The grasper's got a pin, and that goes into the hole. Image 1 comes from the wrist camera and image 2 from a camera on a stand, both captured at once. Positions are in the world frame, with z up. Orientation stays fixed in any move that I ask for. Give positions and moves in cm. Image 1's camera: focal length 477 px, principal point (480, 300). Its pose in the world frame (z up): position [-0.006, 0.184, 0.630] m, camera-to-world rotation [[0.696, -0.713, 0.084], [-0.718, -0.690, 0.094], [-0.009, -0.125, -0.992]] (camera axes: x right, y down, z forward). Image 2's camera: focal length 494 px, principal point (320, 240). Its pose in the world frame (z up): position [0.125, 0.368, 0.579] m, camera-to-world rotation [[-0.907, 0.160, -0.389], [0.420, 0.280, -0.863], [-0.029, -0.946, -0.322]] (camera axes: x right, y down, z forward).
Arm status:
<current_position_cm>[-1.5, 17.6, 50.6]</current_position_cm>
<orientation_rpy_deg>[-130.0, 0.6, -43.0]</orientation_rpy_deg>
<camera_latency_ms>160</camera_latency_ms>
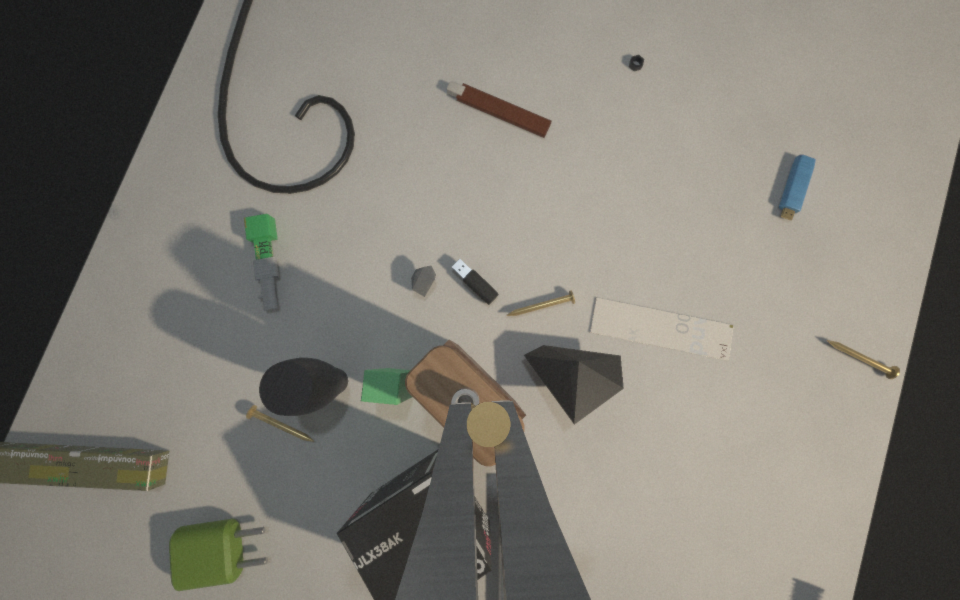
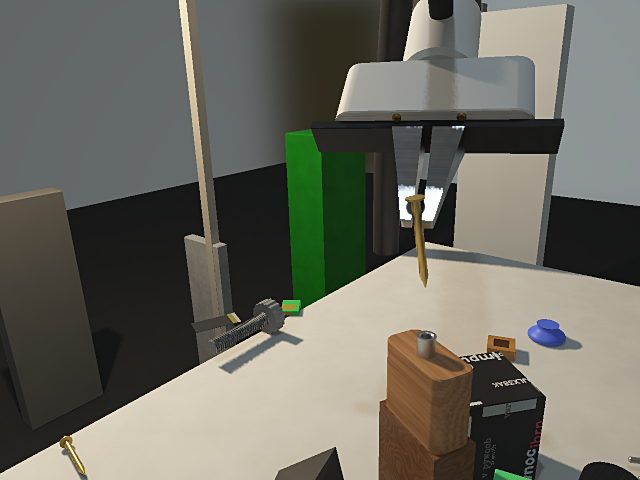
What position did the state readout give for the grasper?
[-1.5, 17.6, 50.6]

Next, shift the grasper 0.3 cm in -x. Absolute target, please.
[-1.8, 17.6, 50.6]

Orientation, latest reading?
[-130.0, 0.6, -43.0]

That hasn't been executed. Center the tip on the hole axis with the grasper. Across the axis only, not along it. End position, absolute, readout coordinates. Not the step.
[-1.7, 17.7, 50.6]
